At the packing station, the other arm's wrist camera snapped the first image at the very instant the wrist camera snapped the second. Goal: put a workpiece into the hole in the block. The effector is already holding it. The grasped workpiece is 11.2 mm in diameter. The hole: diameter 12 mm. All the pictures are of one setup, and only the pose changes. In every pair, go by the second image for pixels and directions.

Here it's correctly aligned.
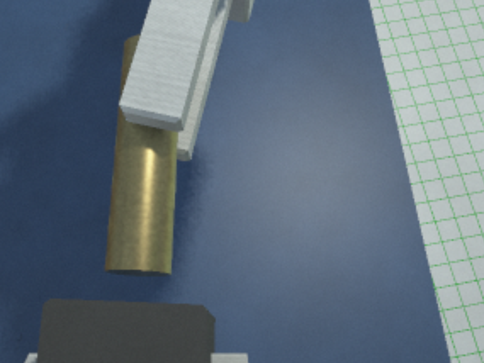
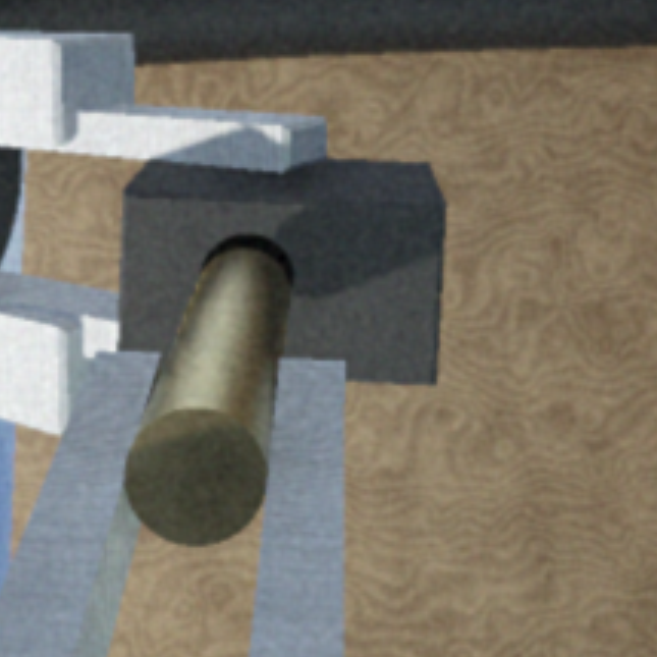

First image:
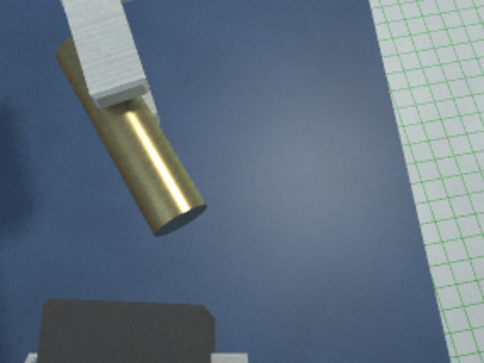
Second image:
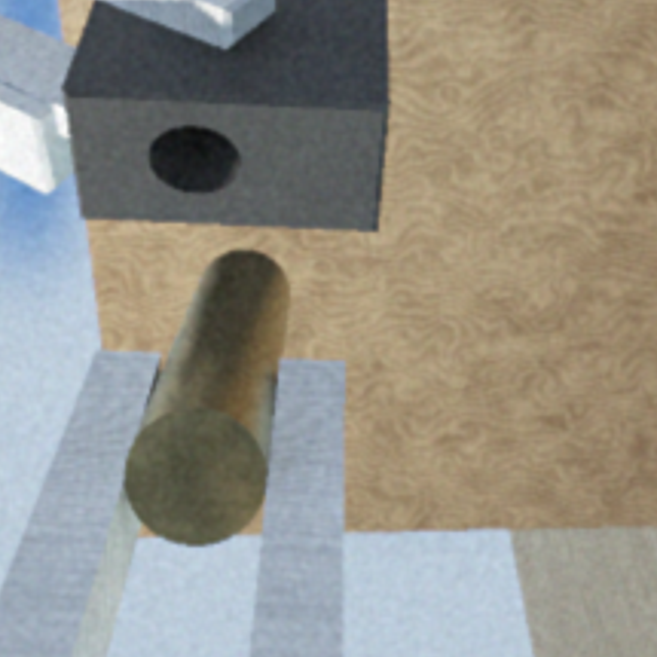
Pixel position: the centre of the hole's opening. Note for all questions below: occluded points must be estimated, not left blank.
(194, 160)
